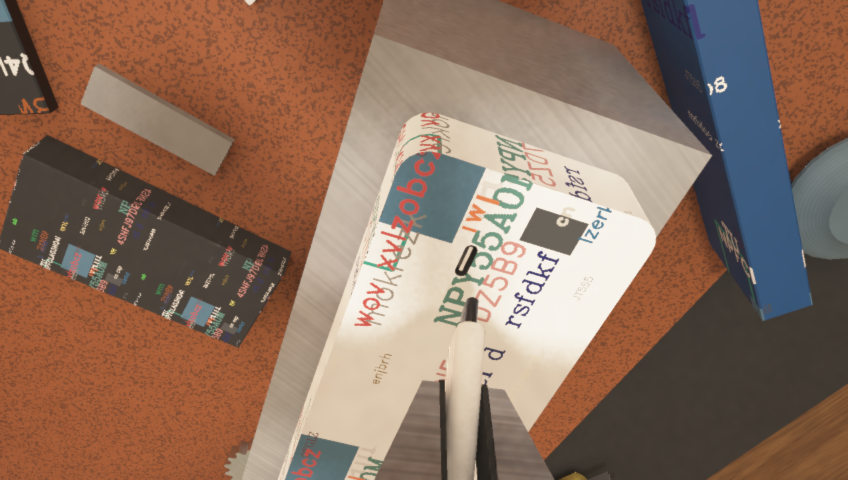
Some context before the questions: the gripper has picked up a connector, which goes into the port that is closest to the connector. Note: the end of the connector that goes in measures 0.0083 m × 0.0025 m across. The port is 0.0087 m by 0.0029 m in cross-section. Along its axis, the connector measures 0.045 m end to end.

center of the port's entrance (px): (466, 260)
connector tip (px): (469, 306)
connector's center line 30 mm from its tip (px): (455, 455)
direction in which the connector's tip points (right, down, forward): [0.12, -0.79, 0.60]
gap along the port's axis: 12.1 mm
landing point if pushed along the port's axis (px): (467, 271)
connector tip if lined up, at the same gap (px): (469, 296)
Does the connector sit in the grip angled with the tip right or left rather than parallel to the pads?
right
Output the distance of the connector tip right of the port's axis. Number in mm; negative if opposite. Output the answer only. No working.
0.0
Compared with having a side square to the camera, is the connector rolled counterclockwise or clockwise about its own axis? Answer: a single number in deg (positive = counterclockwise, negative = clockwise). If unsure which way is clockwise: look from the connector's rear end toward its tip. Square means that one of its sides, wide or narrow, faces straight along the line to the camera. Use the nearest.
-8.2
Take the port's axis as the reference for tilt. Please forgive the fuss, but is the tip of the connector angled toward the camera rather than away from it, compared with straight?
Yes
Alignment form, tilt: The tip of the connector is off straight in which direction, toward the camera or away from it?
The tip is off straight by 18.3° toward the camera.
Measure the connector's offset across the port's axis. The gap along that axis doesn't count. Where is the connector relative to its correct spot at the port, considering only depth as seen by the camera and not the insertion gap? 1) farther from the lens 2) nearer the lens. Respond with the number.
1
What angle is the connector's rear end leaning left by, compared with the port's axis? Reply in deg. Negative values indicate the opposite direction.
8.9
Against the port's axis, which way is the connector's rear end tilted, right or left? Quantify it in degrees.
left, 8.9°
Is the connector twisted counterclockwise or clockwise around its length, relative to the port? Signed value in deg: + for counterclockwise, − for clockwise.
10.4
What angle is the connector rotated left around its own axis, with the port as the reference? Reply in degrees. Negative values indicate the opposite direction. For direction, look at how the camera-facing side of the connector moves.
10.4
